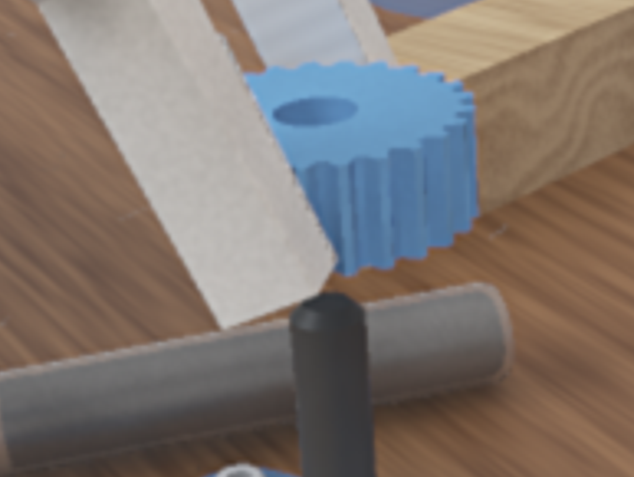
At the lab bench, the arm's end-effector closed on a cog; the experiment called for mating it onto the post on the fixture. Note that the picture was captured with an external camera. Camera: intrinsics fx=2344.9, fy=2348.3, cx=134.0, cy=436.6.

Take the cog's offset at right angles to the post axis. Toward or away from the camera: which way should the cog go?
Toward the camera
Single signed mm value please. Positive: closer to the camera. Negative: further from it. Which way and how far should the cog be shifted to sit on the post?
2.9
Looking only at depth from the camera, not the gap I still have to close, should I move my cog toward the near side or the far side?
Toward the near side.
